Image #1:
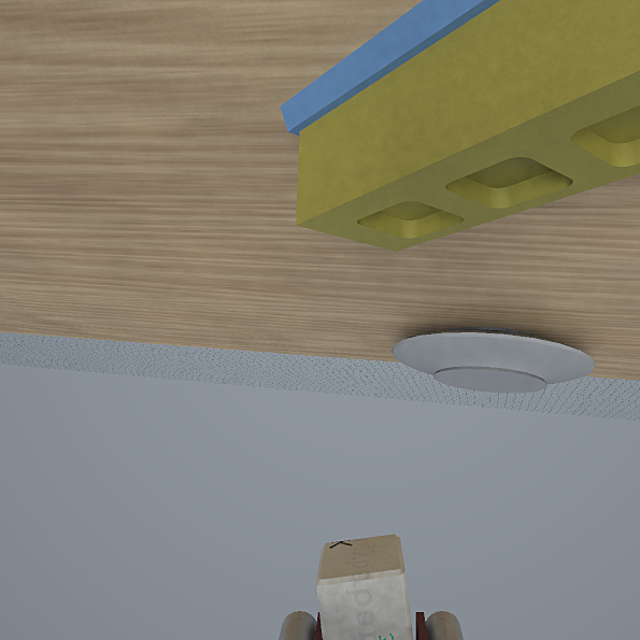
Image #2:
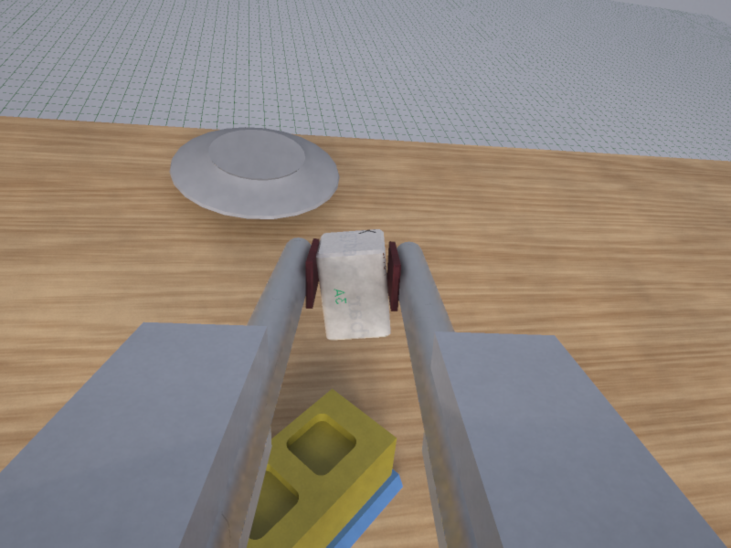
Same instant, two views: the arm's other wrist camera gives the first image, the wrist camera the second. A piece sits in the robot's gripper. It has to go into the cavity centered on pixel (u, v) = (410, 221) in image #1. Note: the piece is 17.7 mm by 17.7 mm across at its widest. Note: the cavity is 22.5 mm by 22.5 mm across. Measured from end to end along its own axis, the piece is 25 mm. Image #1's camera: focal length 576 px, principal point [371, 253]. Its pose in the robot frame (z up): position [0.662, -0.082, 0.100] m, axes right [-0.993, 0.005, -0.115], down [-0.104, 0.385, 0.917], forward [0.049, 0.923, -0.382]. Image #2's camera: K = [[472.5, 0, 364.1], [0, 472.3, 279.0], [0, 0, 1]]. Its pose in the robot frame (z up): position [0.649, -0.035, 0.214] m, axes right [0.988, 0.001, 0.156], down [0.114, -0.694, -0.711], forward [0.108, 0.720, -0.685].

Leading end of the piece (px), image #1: [360, 555]
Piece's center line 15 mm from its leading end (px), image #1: [369, 628]
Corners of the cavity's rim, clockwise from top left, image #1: [351, 222], [409, 198], [469, 219], [410, 239]
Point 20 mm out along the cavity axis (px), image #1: [411, 294]
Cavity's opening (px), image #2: [321, 442]
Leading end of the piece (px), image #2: [359, 323]
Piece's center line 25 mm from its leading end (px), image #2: [351, 242]
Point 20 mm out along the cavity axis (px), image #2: [320, 412]
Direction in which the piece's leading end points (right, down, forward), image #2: [0.08, 0.91, 0.41]
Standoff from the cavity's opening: 78.7 mm
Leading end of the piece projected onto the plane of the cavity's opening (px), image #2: [351, 470]
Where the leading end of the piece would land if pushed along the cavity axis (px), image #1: [362, 205]

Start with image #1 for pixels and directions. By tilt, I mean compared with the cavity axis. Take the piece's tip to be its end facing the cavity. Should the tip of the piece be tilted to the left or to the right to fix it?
The tip should be tilted to the right.

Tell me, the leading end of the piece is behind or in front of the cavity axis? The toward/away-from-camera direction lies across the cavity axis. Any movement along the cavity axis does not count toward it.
In front

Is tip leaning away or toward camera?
toward

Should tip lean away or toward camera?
away
